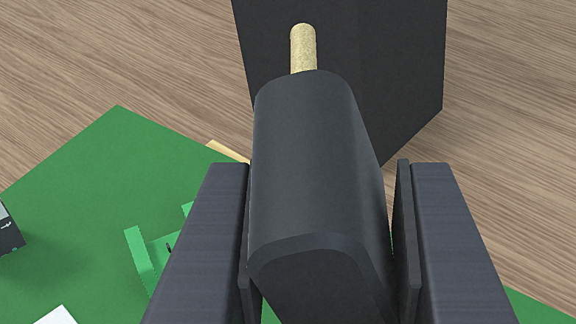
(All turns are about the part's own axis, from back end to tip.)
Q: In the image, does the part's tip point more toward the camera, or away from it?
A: Away
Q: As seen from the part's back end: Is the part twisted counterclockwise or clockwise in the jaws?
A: Counterclockwise
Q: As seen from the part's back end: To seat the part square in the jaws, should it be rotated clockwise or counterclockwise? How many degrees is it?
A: 17° clockwise
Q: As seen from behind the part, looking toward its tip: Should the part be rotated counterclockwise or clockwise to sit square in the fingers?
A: Clockwise
